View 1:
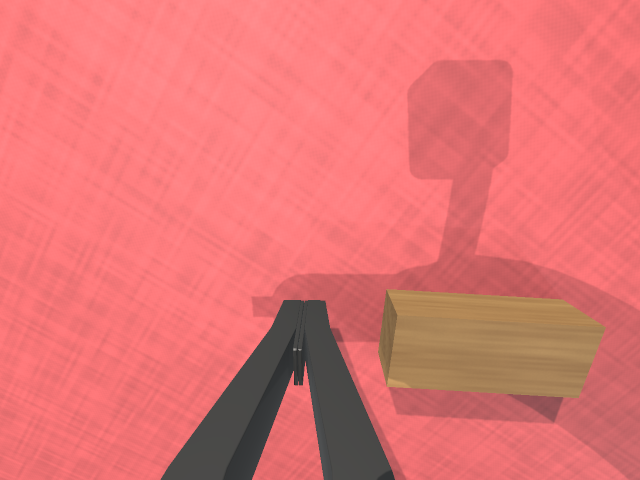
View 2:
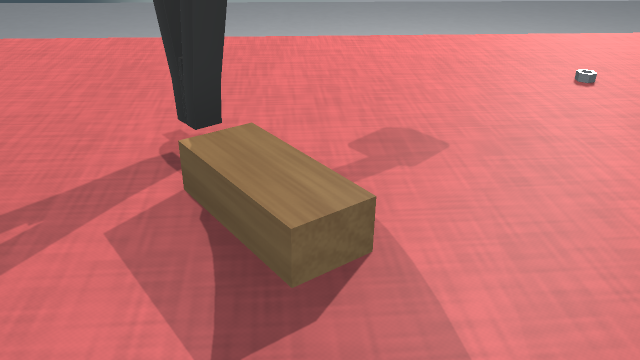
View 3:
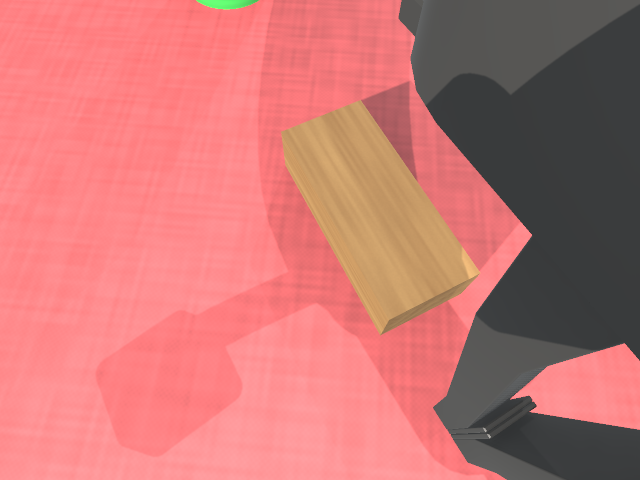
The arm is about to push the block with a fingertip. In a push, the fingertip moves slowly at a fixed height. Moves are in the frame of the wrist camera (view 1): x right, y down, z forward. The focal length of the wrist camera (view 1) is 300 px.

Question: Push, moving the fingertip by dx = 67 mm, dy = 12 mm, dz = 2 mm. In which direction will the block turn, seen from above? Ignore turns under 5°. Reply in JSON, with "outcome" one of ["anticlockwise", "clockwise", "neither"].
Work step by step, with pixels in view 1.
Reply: The push goes from (304, 315) to (443, 337).
In view 1, it goes mostly right.
The center of mass is at (478, 341).
The push's line passes through the center of mass.
Pushing right, through the center of mass, slides it with almost no turn.
Answer: {"outcome": "neither"}

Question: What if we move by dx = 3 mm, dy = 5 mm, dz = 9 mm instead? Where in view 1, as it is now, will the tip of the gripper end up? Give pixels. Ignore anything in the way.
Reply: (312, 320)

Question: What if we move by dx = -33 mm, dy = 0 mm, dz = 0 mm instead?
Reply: (236, 315)

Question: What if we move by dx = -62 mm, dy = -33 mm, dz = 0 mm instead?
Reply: (174, 246)

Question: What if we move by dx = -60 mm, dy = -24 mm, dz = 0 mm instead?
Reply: (179, 264)

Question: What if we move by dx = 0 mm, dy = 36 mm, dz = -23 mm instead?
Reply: (301, 419)
